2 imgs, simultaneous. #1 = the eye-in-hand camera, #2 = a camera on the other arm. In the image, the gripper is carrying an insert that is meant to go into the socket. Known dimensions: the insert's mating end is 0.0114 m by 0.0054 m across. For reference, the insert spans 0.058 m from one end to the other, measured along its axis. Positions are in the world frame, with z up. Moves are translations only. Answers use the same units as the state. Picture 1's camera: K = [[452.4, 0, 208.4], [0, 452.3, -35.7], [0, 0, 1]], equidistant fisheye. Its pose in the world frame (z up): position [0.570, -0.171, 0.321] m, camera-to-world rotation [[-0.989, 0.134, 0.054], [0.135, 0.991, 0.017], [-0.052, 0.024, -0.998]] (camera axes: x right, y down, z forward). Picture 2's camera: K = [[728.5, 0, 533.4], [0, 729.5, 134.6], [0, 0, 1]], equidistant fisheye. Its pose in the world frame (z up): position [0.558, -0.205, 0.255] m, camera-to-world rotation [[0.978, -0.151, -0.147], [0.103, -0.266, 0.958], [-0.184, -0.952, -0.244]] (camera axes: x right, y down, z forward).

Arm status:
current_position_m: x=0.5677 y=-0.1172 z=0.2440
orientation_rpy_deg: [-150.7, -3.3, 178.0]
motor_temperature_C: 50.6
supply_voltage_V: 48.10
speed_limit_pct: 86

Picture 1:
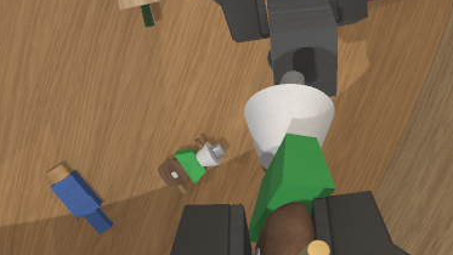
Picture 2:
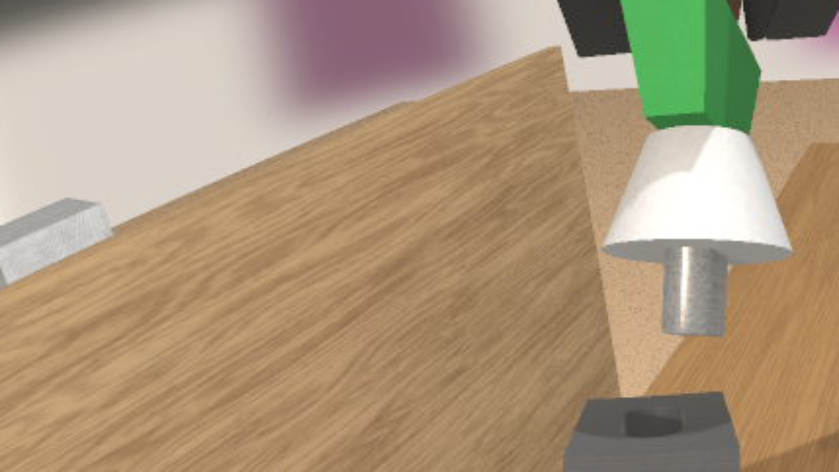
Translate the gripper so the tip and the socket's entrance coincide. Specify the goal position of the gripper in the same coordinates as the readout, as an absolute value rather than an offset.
x=0.5621 y=-0.1186 z=0.2341

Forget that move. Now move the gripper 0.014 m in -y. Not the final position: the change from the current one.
x=0.0000 y=-0.0140 z=0.0000
